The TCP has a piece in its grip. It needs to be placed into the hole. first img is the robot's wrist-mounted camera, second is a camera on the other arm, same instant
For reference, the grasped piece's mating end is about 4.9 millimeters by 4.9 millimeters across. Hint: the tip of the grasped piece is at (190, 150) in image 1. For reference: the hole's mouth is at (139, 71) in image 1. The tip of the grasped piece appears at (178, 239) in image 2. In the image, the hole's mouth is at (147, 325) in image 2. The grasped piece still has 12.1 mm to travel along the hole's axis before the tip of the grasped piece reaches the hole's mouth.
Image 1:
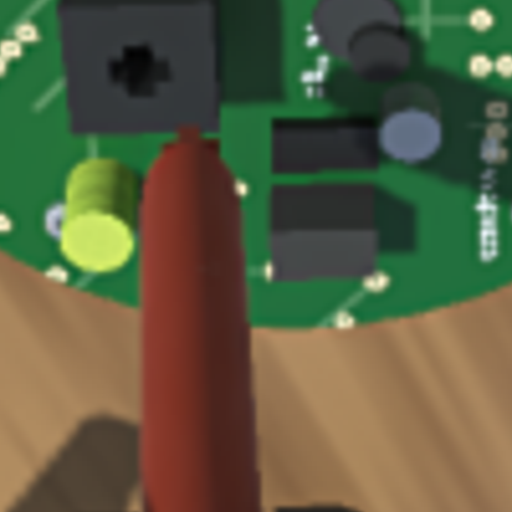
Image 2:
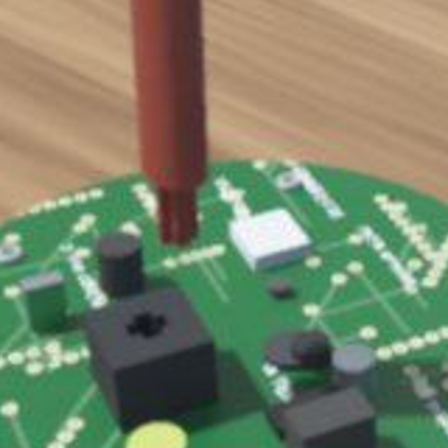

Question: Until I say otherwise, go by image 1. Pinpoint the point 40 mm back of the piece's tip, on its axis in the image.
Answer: (199, 439)

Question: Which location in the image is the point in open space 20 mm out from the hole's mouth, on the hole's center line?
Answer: (123, 206)

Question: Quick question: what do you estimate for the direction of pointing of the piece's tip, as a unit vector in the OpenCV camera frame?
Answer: [-0.06, -0.50, 0.86]

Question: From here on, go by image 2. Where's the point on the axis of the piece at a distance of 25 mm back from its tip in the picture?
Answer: (168, 53)

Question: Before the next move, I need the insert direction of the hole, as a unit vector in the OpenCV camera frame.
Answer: [-0.03, 0.85, 0.53]

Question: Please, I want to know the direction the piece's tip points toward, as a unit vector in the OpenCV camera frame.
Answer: [-0.04, 0.90, 0.43]

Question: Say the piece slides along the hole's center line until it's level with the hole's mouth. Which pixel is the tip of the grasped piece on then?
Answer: (185, 315)

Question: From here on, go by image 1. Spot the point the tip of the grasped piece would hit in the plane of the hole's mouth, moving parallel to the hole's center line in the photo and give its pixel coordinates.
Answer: (196, 71)

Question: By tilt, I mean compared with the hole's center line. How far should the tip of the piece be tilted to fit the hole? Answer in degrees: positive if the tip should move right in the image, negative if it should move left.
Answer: +3°

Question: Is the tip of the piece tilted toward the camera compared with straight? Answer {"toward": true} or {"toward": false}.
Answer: {"toward": false}
